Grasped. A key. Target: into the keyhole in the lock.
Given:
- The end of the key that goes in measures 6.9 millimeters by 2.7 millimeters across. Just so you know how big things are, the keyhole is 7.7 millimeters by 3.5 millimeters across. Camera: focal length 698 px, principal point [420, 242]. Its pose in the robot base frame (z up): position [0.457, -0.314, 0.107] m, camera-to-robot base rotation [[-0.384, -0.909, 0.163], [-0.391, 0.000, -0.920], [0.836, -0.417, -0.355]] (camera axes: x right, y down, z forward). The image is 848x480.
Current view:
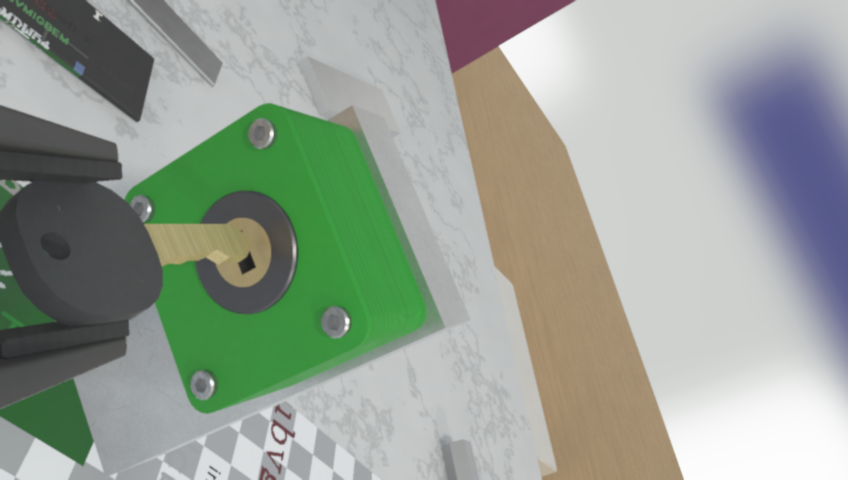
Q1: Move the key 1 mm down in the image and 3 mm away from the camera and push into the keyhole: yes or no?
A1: No. Twist the key 4° clockwise, as seen from its back end. Then make that move, and slide it straight in.
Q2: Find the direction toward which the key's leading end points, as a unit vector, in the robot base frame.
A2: [0.02, -1.00, 0.00]
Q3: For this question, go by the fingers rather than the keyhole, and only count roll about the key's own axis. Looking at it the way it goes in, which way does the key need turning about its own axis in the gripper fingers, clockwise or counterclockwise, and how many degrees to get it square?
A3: 26° clockwise
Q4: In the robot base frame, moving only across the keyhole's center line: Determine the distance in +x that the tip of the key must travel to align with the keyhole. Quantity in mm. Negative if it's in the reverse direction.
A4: 0
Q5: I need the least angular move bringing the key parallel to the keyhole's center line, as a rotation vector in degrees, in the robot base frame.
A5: [0, 0, -1]
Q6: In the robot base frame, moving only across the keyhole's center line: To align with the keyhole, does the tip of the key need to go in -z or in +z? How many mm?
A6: -z, 3 mm
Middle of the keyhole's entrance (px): [242, 252]
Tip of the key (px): [244, 244]
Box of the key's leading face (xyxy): [236, 235, 251, 253]
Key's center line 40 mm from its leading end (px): [49, 252]
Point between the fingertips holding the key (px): [100, 250]
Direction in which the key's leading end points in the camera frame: [0.38, -0.02, 0.92]
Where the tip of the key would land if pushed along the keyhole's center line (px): [255, 244]
